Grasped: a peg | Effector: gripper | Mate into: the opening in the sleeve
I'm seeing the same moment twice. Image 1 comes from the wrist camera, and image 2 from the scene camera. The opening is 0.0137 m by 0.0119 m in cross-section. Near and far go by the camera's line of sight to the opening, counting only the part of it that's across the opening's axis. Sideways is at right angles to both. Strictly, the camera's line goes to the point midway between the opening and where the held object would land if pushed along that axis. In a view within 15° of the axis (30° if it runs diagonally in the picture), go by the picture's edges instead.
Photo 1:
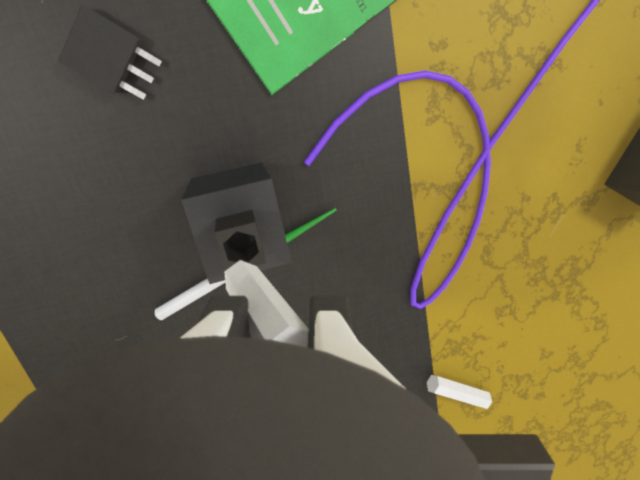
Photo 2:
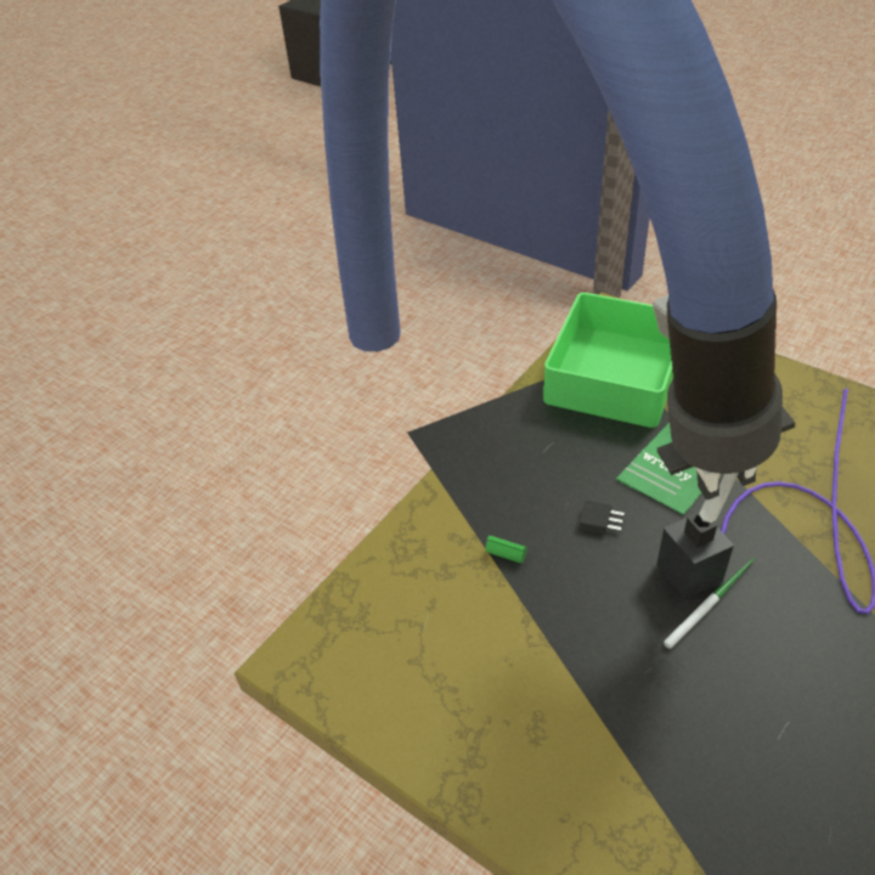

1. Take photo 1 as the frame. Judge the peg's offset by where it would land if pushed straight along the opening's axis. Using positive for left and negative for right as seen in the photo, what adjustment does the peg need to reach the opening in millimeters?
-0.9 mm
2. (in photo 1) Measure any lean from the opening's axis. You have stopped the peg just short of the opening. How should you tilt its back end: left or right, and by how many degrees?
Left, 12°
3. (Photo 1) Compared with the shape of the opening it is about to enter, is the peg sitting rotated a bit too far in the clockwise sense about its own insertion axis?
Yes
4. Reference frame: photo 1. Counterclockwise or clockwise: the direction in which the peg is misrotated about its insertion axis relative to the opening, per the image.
clockwise
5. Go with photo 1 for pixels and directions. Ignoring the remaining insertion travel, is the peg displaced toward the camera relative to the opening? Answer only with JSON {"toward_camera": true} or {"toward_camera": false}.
{"toward_camera": false}
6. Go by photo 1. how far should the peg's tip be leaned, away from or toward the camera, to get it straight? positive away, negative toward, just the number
-2°
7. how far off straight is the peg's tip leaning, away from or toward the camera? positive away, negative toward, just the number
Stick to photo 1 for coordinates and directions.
+2°
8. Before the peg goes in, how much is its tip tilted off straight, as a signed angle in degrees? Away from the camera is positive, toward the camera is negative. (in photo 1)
+2°
